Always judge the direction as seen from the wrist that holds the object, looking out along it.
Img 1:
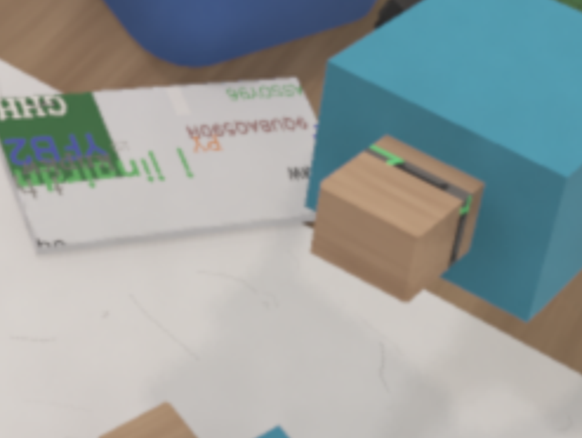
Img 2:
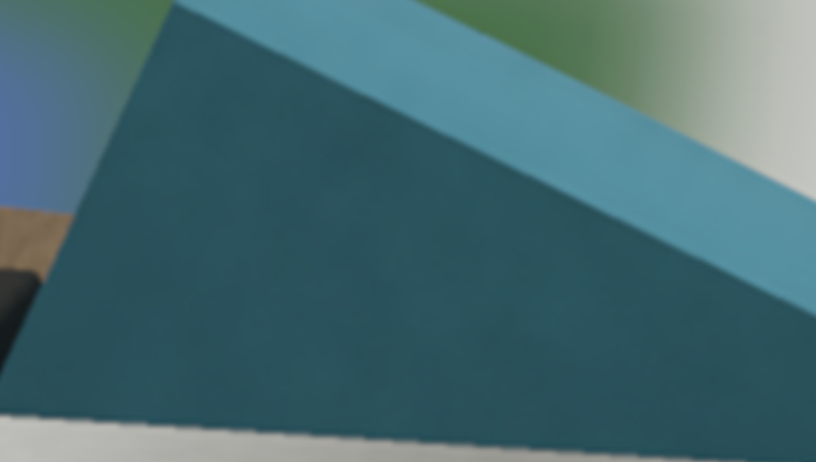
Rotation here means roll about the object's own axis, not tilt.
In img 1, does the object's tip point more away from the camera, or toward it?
toward
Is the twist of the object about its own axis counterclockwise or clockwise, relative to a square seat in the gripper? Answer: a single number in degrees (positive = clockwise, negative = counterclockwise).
22
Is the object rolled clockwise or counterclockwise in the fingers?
clockwise
